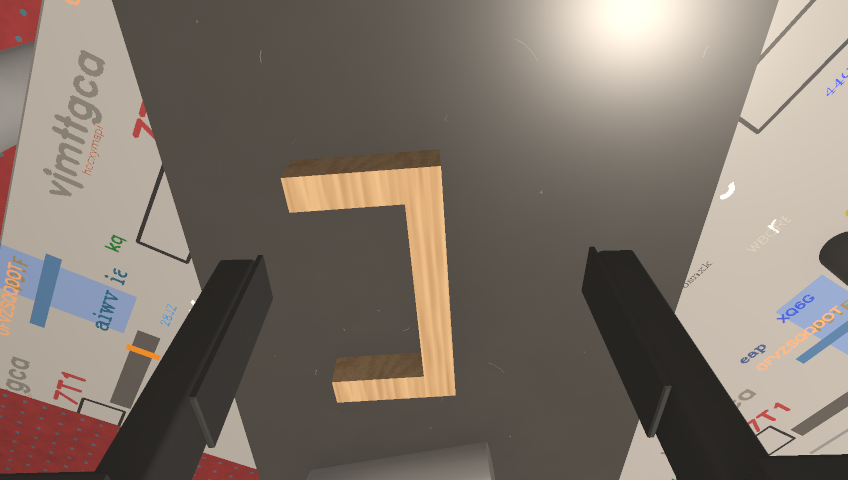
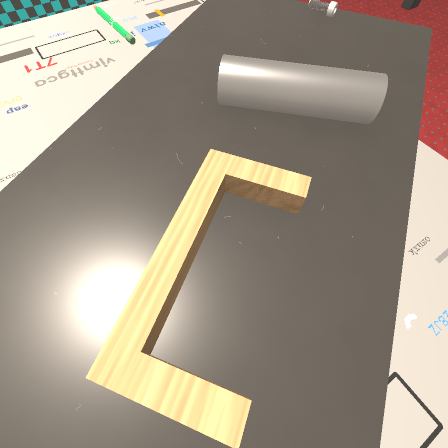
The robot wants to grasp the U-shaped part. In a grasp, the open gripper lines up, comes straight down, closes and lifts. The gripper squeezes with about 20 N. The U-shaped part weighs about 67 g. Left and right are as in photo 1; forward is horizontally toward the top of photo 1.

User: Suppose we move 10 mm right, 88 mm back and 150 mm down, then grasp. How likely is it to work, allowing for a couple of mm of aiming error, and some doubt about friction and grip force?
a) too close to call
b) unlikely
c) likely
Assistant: c

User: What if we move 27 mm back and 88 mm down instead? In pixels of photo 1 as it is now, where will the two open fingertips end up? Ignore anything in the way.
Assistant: (339, 196) and (507, 192)

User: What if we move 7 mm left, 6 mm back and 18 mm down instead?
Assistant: (262, 252) and (528, 245)
